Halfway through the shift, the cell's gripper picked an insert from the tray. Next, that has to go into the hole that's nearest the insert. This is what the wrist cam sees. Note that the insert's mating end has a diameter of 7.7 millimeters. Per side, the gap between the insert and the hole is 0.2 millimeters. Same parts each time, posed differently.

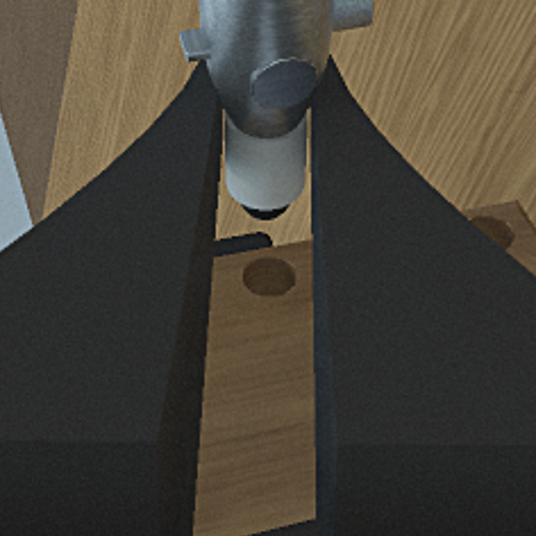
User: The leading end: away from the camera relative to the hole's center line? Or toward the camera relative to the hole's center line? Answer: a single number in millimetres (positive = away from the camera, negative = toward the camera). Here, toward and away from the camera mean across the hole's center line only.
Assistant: 4.4

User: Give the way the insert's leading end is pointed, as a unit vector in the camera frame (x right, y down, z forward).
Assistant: [-0.02, 0.78, 0.63]

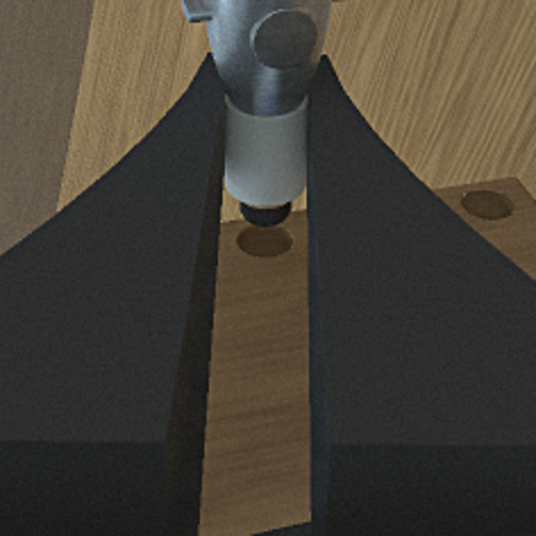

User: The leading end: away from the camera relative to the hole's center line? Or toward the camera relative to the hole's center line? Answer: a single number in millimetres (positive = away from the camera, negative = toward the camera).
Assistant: 0.0

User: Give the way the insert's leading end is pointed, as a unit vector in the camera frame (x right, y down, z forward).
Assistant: [-0.02, 0.91, 0.41]

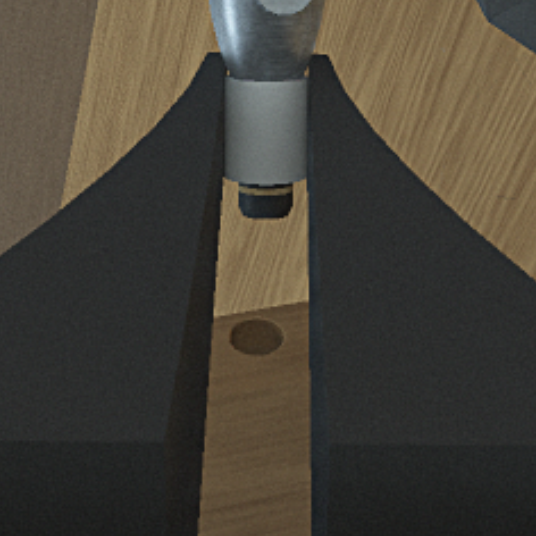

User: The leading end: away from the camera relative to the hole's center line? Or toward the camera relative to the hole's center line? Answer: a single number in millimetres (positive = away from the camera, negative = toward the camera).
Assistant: -3.9

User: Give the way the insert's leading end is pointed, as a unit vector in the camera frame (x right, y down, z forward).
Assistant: [-0.01, 1.00, 0.04]

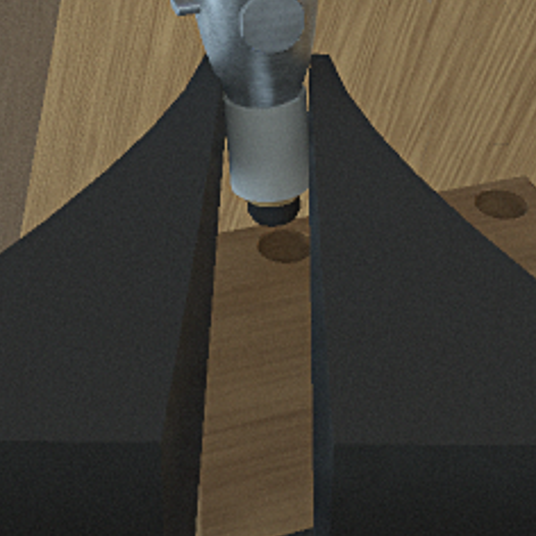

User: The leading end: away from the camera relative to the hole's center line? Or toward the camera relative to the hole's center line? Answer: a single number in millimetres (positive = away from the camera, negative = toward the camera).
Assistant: -2.0

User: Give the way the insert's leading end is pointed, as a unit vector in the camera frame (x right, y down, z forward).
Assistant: [0.07, 0.94, 0.32]

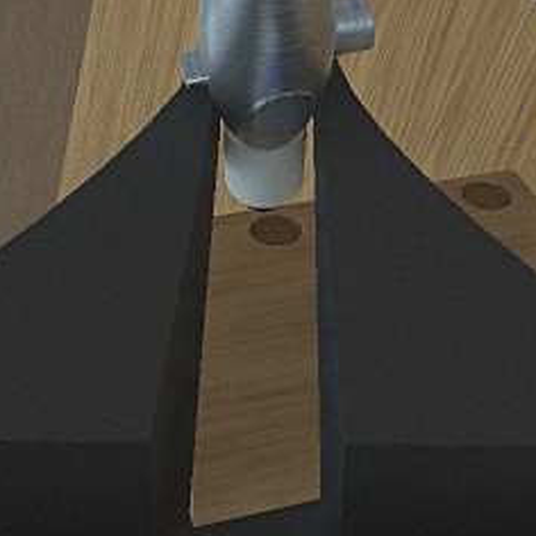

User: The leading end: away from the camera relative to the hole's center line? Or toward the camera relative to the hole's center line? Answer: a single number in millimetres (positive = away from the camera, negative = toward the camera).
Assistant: -1.1

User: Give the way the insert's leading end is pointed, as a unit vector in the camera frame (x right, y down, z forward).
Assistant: [-0.04, 0.66, 0.75]

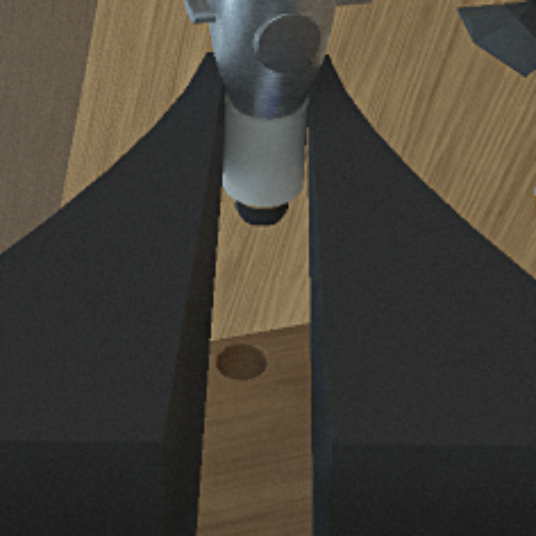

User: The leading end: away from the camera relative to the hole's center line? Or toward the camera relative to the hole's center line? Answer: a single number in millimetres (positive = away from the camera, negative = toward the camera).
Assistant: -2.5

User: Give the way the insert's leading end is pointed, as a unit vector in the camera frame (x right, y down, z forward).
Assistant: [-0.05, 0.90, 0.43]

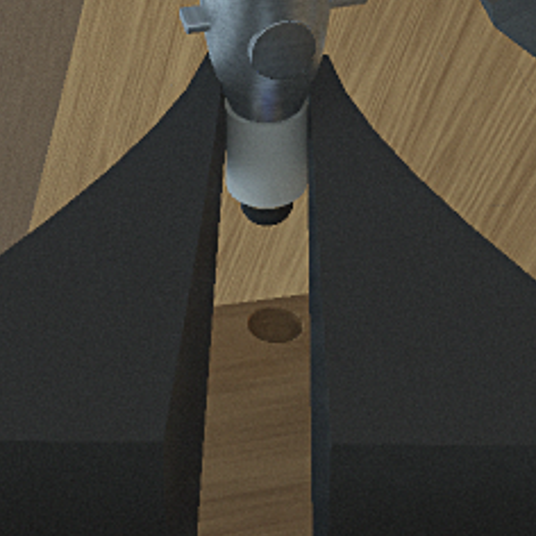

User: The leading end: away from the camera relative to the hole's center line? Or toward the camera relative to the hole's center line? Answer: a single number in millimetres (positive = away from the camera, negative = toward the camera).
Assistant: 3.0

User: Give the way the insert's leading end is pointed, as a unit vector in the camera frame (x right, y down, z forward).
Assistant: [-0.01, 0.88, 0.47]

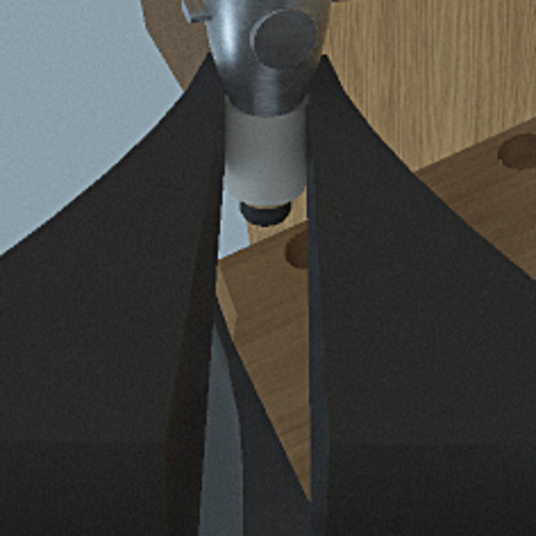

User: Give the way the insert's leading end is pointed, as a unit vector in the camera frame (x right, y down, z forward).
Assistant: [-0.02, 0.91, 0.41]
